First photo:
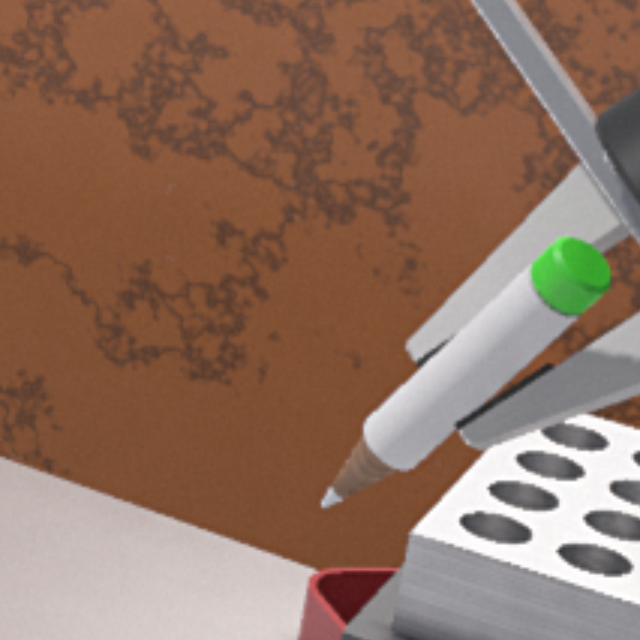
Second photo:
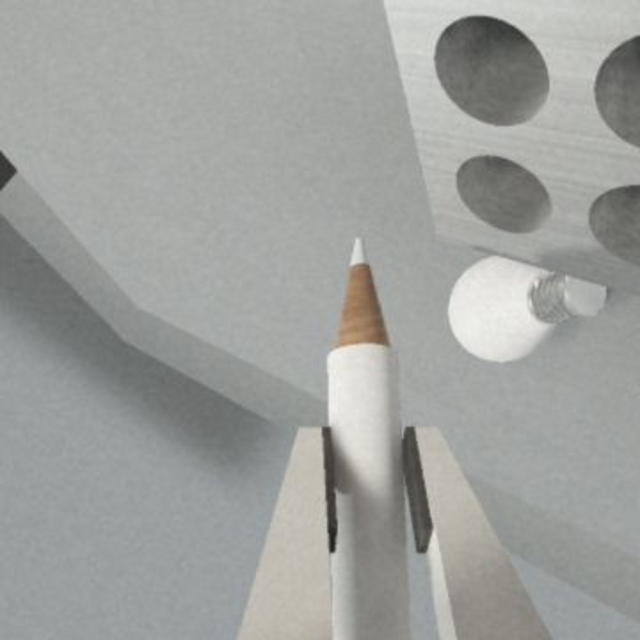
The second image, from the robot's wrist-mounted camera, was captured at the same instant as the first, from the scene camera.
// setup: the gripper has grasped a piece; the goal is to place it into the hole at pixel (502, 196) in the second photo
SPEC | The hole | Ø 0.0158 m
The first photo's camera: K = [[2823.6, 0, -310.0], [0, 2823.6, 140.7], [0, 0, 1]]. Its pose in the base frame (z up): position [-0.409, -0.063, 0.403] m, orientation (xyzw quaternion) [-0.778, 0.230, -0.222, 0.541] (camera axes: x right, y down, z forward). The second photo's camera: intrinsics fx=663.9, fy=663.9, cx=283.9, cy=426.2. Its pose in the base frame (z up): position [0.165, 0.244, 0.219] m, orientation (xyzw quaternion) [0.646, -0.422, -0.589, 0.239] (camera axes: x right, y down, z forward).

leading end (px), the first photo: (323, 505)
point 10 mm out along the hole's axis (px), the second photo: (468, 245)
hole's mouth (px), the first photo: (496, 527)
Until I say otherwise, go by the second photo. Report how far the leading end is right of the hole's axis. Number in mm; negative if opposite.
-16
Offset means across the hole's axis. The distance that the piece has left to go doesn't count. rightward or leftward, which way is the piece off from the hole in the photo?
leftward
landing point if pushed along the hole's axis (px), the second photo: (363, 233)
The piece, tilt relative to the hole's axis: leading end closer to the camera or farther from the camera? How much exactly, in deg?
7 deg farther
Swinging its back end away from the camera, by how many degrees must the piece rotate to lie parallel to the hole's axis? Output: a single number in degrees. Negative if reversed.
7
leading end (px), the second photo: (359, 239)
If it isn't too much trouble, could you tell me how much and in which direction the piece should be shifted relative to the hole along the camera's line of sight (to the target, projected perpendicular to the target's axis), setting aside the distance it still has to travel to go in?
34 mm toward the camera
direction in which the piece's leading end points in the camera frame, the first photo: [-0.41, 0.61, 0.68]
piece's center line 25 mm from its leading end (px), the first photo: (391, 442)
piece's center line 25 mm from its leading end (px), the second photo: (363, 356)
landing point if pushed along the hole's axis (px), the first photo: (322, 512)
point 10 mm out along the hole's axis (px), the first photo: (505, 485)
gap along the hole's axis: 2 mm
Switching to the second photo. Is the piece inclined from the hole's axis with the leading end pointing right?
no
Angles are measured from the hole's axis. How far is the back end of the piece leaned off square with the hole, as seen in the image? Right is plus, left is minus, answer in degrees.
33°
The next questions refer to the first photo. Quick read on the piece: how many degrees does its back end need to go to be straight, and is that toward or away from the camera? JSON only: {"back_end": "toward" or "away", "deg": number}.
{"back_end": "away", "deg": 22}
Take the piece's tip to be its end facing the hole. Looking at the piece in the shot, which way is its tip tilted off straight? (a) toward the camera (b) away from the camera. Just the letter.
b
